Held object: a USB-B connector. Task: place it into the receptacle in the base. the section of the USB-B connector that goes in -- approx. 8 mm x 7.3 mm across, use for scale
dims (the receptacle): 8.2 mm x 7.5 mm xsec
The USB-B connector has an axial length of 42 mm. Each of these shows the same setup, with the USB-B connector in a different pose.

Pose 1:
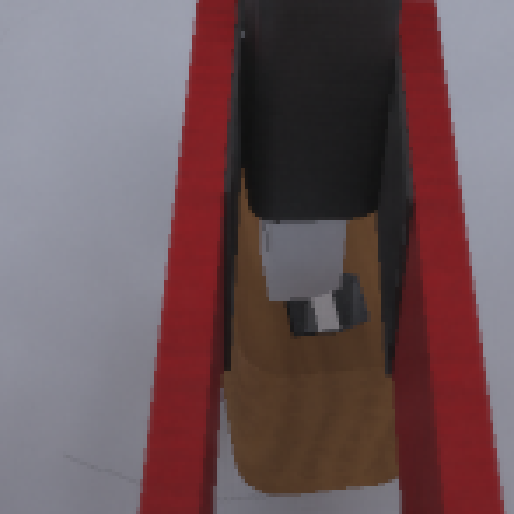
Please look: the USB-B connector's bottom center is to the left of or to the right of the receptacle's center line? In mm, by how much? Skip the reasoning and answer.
Left, 2.7 mm
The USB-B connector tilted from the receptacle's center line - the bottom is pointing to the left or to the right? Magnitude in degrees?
0 degrees
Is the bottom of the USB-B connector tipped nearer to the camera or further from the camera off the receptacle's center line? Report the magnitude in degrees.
Nearer, 2 degrees
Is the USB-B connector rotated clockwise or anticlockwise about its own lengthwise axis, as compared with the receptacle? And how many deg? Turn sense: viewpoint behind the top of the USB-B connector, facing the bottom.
Clockwise, 2 degrees
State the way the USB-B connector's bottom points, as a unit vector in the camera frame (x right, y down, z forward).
[-0.05, 0.82, 0.56]
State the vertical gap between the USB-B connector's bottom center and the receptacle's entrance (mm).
3.9 mm

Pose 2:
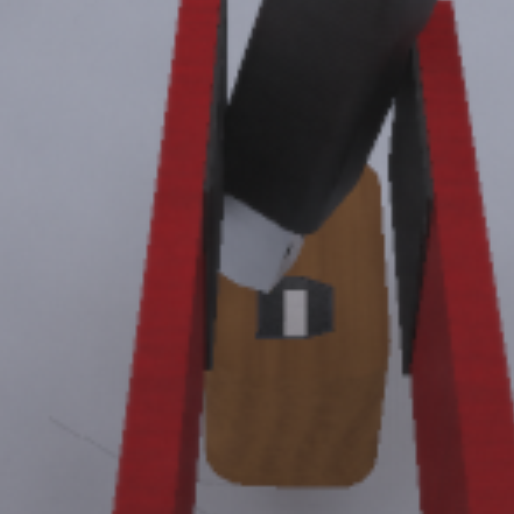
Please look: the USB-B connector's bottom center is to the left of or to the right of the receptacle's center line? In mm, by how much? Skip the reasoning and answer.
Left, 4.8 mm
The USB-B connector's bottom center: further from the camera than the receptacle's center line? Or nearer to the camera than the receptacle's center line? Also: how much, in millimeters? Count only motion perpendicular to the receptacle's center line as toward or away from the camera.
Nearer, 1.7 mm
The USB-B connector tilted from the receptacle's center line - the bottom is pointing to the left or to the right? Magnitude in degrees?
Left, 14 degrees
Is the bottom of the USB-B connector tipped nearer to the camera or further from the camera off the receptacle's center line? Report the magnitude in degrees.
0 degrees
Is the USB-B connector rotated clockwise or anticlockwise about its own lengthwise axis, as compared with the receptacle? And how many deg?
Clockwise, 29 degrees
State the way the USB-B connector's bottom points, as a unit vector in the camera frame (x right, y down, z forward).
[-0.27, 0.75, 0.61]
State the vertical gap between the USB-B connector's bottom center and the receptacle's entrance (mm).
8.9 mm

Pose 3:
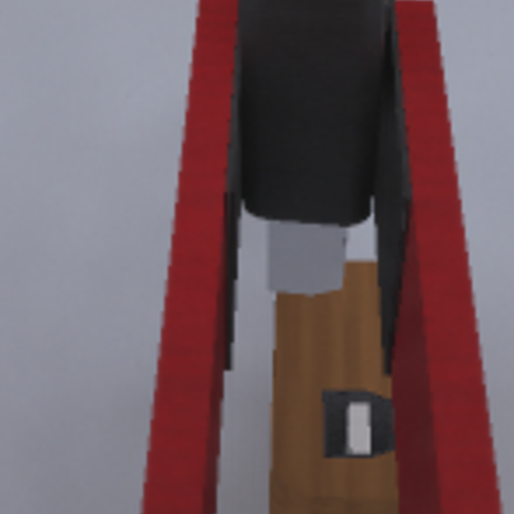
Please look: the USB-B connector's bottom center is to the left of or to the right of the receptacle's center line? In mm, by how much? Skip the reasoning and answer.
Left, 6.7 mm
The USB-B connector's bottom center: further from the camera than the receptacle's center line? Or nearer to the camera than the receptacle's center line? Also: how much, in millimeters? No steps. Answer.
Further, 3.0 mm
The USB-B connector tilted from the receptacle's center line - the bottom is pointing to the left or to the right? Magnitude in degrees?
Right, 1 degree
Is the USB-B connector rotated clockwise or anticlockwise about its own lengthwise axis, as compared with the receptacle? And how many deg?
Clockwise, 6 degrees
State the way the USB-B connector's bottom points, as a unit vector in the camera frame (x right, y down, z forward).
[0.00, 0.79, 0.61]
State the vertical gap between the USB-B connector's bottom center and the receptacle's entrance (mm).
20.7 mm

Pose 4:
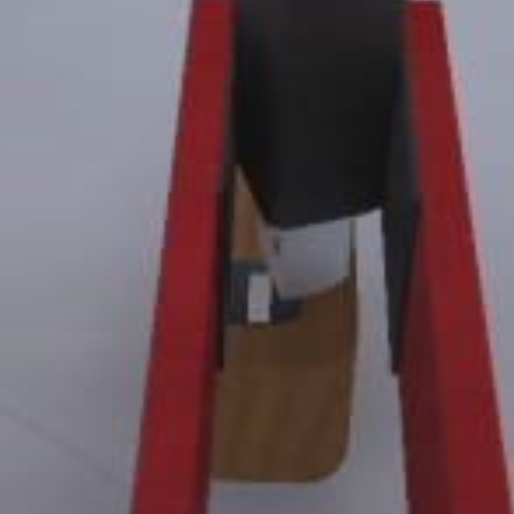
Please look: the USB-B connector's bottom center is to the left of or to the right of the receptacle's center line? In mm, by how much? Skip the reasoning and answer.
Right, 4.4 mm
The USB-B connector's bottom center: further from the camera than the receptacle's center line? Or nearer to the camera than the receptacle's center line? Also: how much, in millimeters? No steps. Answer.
Further, 2.0 mm
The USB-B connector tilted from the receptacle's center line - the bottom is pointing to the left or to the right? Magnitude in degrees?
0 degrees
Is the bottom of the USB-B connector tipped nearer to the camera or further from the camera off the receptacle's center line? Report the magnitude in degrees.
0 degrees
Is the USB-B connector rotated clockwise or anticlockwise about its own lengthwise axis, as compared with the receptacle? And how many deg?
Anticlockwise, 19 degrees
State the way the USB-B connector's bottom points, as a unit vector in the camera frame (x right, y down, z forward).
[-0.03, 0.79, 0.62]
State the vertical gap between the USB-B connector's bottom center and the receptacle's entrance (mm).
2.0 mm

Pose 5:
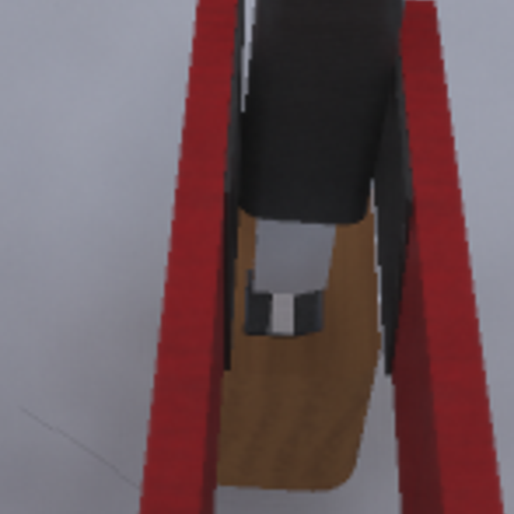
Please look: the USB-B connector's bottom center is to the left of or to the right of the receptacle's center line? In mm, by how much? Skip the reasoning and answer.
0.0 mm
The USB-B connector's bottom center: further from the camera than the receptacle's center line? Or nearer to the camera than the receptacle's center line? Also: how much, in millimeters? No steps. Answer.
0.0 mm
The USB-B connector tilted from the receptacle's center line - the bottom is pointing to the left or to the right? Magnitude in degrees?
0 degrees
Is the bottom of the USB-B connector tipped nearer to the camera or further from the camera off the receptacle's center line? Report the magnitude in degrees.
0 degrees
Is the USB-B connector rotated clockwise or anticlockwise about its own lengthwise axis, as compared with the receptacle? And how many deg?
0 degrees
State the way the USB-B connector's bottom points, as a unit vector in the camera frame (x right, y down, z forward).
[-0.09, 0.79, 0.61]
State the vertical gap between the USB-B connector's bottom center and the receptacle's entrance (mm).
5.7 mm

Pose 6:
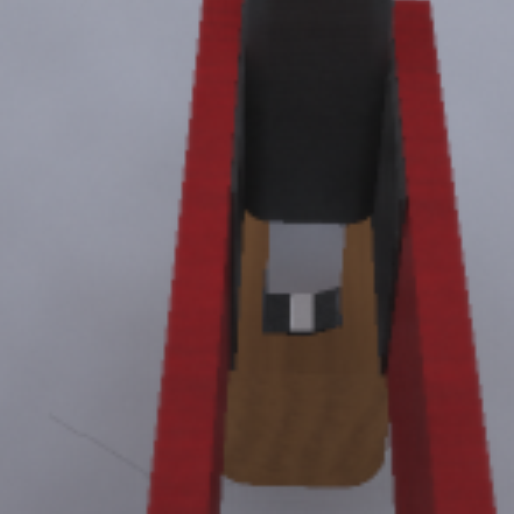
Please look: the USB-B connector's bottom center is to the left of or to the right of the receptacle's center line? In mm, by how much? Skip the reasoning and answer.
0.0 mm
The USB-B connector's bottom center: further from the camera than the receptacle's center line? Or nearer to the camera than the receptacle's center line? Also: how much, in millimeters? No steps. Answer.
0.0 mm
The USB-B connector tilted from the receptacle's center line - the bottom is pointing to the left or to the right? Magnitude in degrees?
0 degrees
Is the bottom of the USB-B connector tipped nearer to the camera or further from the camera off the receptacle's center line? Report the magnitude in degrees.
0 degrees
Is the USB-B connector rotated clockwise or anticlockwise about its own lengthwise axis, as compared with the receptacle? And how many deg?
0 degrees
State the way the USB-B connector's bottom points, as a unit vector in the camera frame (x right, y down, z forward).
[-0.03, 0.79, 0.62]
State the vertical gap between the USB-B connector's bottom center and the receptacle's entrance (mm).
5.4 mm

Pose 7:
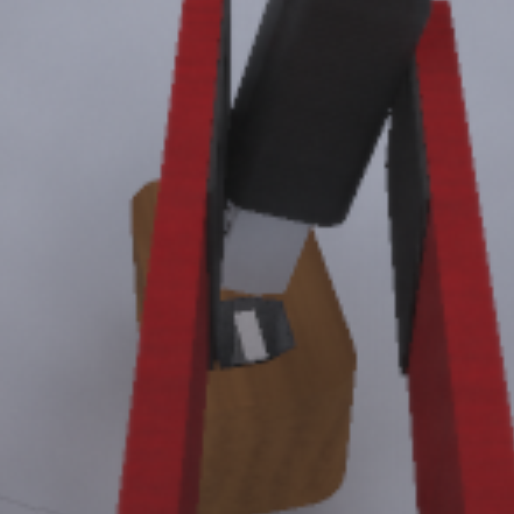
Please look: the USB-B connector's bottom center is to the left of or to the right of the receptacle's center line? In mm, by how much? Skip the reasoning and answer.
Left, 0.2 mm
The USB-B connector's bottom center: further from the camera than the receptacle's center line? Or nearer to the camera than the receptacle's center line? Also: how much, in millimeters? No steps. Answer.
Further, 1.6 mm
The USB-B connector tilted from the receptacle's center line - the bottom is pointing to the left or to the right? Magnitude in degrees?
Left, 14 degrees
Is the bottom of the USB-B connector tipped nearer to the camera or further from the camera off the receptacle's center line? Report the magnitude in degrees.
Nearer, 4 degrees
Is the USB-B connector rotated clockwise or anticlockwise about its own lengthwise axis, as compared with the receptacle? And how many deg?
Clockwise, 14 degrees
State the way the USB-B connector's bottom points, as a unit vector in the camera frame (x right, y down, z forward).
[-0.28, 0.80, 0.54]
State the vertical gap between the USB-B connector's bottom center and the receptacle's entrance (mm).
7.6 mm
